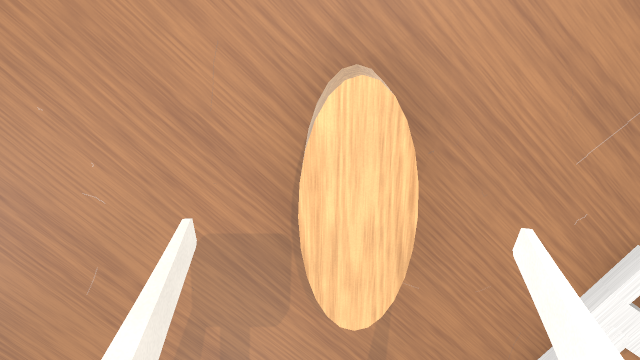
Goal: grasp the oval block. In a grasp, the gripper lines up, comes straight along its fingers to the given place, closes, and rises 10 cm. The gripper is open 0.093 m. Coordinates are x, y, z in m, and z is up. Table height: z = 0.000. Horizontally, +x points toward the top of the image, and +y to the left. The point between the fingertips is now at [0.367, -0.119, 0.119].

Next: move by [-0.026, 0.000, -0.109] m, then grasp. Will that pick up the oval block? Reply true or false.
true

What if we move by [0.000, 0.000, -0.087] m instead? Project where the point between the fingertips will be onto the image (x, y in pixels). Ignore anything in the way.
[344, 146]

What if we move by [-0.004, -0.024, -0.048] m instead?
[407, 184]
